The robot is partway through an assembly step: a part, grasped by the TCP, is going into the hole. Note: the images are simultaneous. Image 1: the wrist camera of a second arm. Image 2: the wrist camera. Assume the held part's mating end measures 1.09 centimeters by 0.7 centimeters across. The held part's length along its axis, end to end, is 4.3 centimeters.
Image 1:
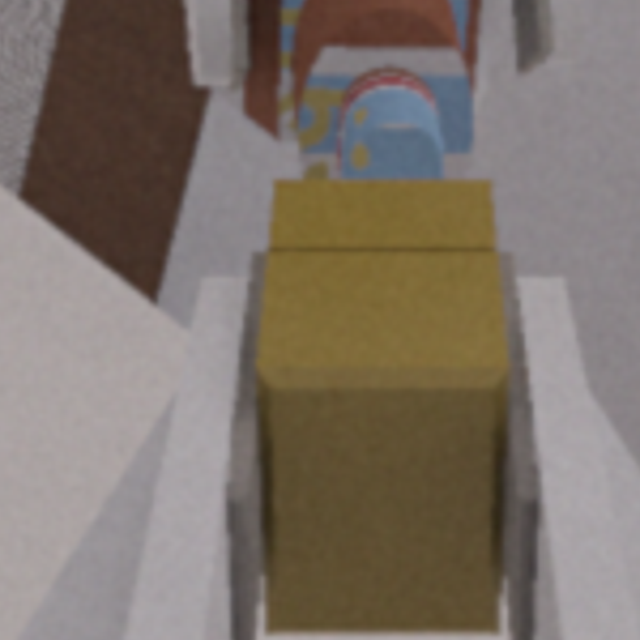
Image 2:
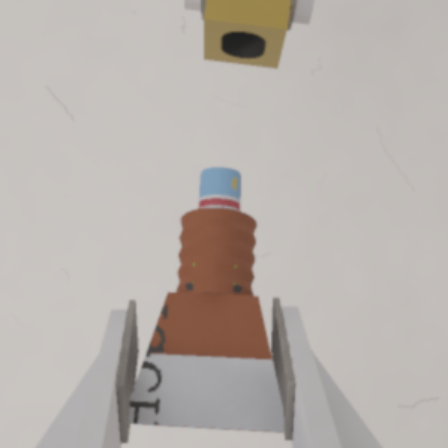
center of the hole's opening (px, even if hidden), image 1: [382, 303]
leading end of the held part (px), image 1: [394, 187]
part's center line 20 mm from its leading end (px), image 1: [374, 60]
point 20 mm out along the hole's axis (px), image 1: [382, 169]
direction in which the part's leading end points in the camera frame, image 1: [0.07, 0.57, -0.82]
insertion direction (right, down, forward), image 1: [0.00, 0.50, -0.86]
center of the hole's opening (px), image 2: [243, 45]
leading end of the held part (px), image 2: [221, 176]
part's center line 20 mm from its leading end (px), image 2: [215, 292]
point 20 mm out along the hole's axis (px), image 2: [227, 163]
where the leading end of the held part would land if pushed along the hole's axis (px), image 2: [237, 50]
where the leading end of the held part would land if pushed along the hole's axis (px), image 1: [396, 335]
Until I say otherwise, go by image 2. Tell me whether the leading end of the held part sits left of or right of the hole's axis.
left
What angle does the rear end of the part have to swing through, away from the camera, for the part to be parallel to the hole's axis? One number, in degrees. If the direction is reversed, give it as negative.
5
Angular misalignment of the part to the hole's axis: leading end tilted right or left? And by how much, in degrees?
4° left
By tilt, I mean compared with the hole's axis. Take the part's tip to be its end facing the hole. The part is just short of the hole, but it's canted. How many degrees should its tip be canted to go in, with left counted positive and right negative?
-4°
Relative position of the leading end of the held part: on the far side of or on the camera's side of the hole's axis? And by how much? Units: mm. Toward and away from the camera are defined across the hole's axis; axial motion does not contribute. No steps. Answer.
2.2 mm to the far side
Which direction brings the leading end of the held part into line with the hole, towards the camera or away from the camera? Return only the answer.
towards
